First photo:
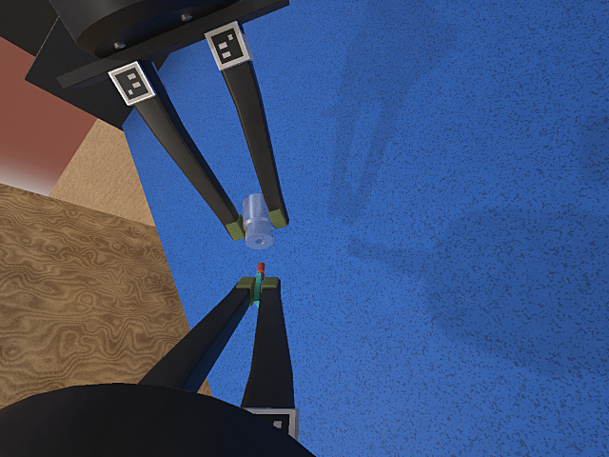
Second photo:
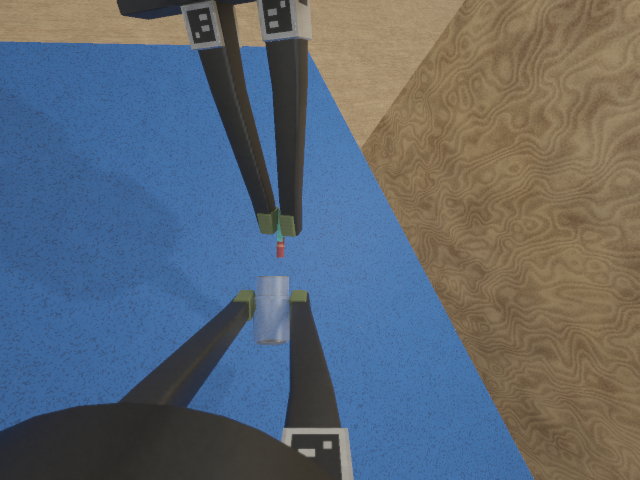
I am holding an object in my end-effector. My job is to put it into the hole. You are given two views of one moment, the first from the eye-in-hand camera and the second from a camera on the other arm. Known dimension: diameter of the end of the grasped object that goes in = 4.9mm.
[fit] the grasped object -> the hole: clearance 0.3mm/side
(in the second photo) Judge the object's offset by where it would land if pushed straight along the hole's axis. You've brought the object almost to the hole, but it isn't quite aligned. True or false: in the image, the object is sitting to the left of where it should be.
False

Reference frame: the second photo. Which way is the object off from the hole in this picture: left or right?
right

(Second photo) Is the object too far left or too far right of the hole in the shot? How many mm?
Right, 4 mm

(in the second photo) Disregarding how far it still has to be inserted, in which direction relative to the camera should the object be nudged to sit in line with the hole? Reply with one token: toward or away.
toward

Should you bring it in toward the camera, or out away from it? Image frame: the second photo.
In toward the camera

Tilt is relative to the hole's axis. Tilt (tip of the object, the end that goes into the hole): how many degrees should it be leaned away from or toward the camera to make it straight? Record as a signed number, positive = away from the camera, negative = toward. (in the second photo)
-9°

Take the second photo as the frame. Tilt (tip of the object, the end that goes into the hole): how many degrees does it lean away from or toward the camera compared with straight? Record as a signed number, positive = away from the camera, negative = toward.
9°
